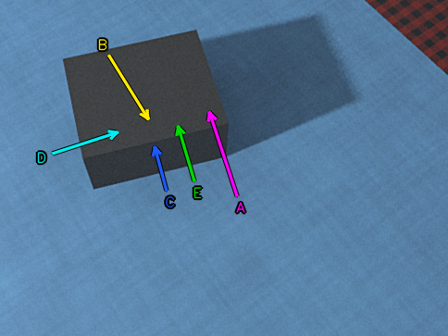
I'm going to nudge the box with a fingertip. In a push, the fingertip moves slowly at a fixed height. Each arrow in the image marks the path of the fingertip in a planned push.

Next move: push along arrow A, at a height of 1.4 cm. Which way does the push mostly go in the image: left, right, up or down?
up

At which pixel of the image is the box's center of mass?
[145, 108]

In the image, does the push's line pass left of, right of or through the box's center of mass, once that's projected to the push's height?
Right of it

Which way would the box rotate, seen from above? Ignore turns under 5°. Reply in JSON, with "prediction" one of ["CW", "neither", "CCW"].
{"prediction": "CCW"}
